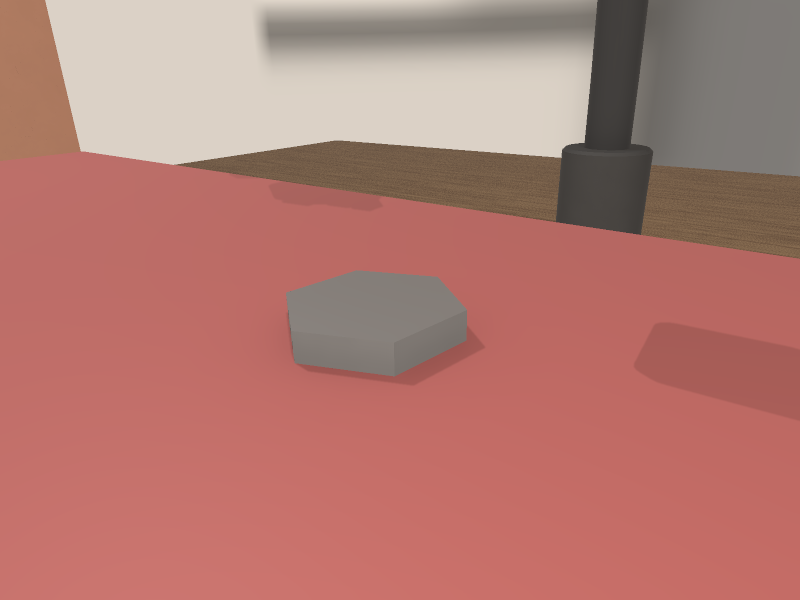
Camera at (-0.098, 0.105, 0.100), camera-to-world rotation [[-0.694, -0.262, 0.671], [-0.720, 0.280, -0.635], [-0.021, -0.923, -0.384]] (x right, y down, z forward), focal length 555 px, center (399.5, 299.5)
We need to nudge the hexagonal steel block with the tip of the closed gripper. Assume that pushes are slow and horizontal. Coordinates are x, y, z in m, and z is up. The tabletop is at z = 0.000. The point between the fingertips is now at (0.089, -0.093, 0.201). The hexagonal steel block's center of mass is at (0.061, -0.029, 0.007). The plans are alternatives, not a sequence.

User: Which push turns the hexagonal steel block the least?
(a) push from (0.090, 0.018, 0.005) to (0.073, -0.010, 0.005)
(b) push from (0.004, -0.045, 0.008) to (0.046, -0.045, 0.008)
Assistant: (a)

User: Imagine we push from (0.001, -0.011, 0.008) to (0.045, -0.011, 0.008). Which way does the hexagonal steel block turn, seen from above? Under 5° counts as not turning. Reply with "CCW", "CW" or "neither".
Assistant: CW

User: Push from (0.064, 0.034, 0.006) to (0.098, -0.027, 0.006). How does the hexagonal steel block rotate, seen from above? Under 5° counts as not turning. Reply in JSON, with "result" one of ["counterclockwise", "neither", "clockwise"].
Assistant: {"result": "clockwise"}

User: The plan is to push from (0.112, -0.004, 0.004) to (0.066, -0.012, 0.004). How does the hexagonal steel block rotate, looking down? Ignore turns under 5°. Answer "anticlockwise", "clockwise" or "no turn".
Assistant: anticlockwise

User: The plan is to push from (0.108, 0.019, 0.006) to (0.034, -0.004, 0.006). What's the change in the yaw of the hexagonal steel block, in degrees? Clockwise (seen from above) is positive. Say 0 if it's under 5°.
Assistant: -38

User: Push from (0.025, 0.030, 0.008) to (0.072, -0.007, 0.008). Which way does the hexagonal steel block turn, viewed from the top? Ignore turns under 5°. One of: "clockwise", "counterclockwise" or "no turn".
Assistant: clockwise

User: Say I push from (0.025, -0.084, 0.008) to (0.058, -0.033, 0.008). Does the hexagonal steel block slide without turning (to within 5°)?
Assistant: Yes.

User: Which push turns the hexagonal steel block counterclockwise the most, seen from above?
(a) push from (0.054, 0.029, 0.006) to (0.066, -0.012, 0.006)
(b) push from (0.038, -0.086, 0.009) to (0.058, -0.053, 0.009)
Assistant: (b)
